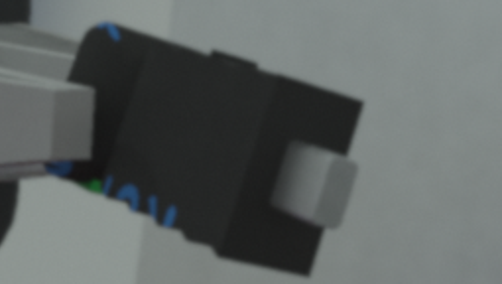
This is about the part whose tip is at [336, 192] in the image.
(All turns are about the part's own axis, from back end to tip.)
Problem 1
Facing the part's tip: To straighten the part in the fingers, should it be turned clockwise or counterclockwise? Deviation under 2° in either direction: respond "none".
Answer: counterclockwise
